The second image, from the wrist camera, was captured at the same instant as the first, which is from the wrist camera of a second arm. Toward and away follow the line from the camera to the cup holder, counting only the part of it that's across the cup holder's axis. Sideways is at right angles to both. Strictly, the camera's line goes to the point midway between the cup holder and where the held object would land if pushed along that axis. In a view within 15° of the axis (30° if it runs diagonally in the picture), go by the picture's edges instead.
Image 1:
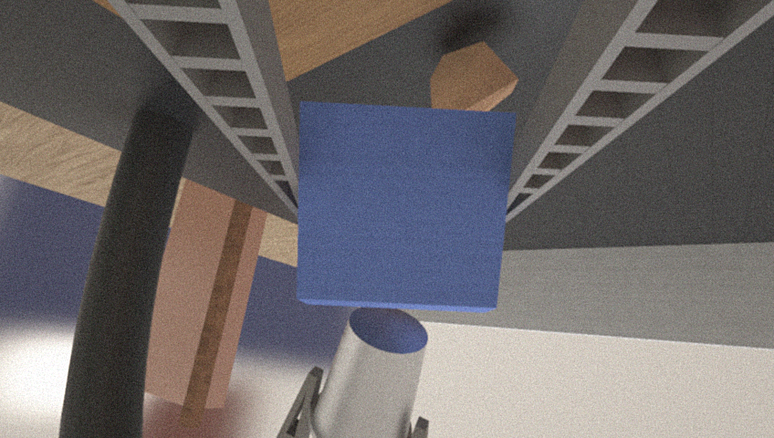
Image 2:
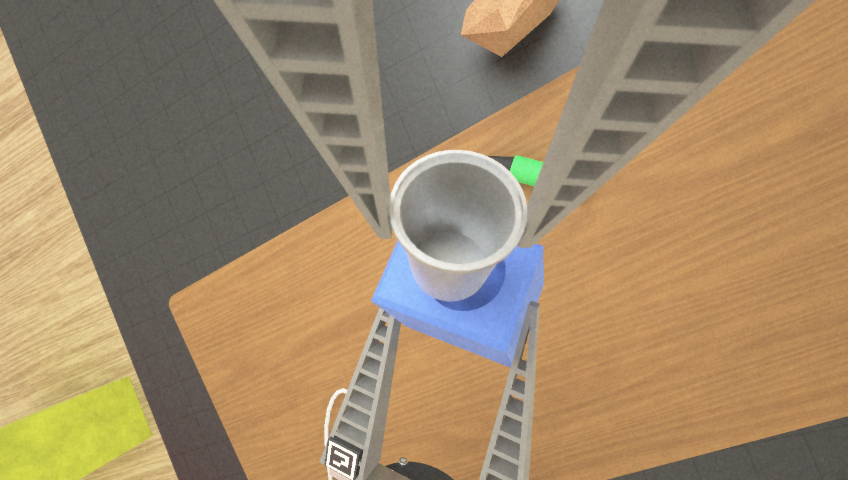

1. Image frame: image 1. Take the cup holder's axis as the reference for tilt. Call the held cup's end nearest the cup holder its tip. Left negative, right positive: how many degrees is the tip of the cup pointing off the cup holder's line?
11°
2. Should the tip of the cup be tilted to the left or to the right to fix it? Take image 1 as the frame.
The tip should be tilted to the left.
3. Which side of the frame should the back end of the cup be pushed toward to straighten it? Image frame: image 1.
Right
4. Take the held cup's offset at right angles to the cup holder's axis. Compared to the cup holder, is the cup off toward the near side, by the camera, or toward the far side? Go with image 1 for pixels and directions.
Toward the near side, 2.5 mm.
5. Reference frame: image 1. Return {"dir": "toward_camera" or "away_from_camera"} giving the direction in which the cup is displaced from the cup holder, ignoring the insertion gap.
{"dir": "toward_camera"}
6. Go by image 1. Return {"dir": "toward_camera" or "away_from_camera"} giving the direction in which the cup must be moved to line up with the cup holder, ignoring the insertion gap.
{"dir": "away_from_camera"}
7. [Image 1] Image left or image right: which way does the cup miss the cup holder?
Image right
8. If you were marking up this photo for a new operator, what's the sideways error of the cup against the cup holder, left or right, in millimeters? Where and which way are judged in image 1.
Right, 2.1 mm
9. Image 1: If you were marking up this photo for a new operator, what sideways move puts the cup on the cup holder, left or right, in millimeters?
Left, 2.1 mm
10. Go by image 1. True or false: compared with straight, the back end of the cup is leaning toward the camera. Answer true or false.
false
